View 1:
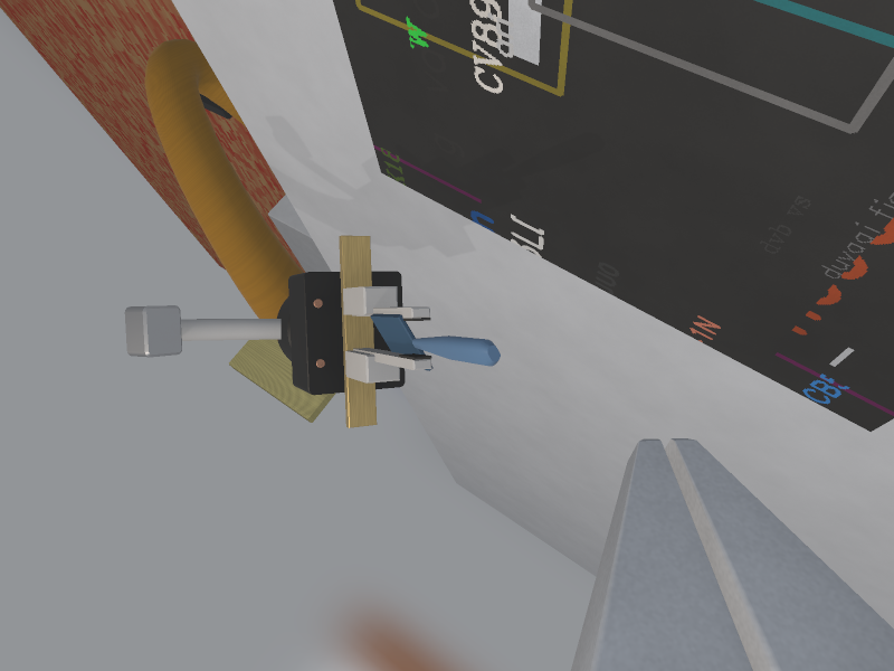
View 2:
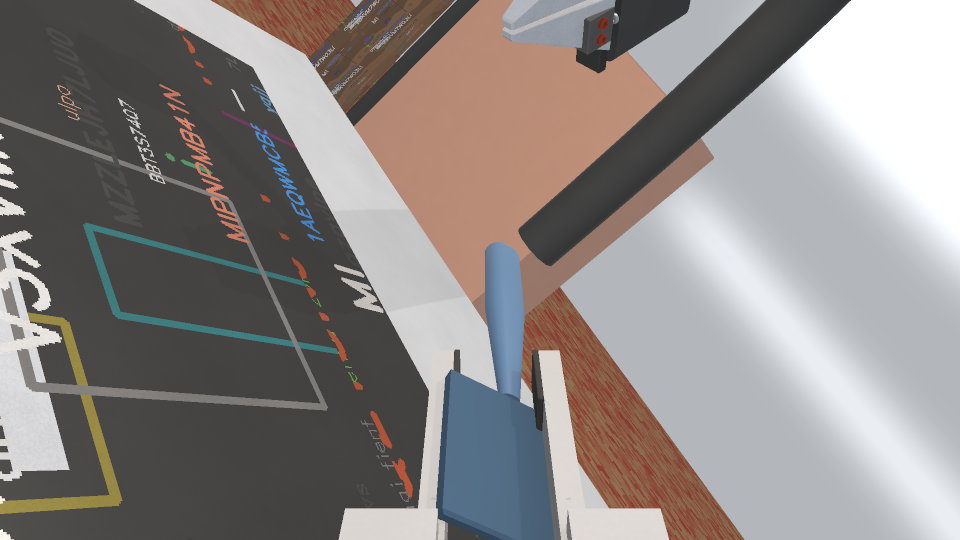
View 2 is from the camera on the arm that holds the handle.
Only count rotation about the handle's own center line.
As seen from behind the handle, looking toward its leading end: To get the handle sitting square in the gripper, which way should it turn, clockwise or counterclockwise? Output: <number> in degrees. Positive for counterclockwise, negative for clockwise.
+30
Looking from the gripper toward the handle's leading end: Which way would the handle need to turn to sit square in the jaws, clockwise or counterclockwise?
counterclockwise
